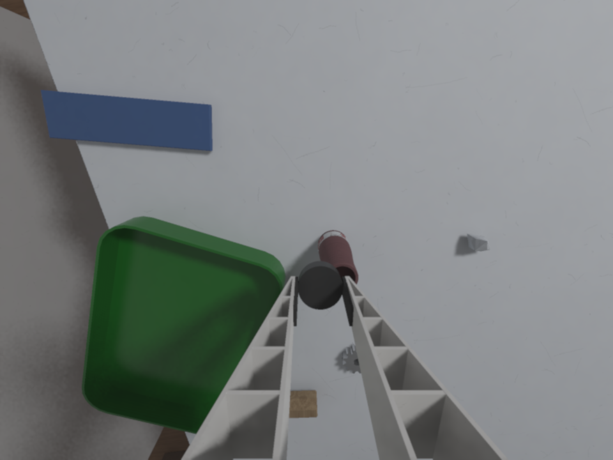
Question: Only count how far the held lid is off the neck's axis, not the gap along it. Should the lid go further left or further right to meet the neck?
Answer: right

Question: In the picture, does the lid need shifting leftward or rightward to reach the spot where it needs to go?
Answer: It needs shifting rightward.

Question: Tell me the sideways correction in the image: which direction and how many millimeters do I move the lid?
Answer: Right, 16 mm

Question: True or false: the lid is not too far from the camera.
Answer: True

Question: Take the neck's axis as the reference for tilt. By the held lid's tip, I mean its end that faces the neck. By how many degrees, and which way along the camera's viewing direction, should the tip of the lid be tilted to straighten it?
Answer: 9° toward the camera
